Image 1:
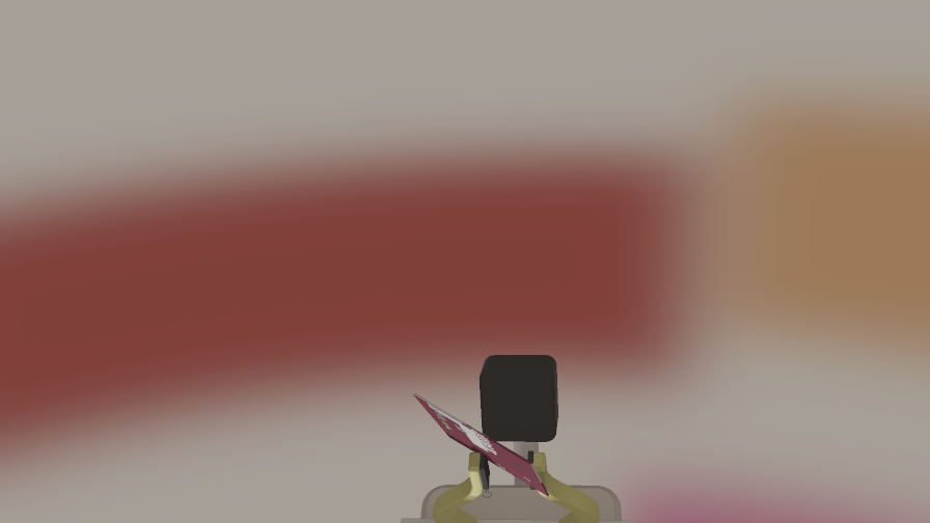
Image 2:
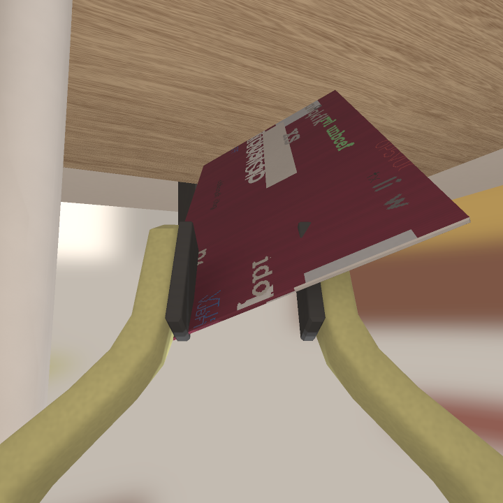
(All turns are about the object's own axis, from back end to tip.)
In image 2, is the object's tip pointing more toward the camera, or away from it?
away

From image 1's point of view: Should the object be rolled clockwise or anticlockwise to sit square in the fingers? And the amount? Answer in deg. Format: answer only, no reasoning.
anticlockwise, 30 deg

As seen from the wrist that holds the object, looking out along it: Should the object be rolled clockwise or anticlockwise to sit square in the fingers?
clockwise

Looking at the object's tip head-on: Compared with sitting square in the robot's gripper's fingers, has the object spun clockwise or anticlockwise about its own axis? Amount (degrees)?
clockwise, 30 deg
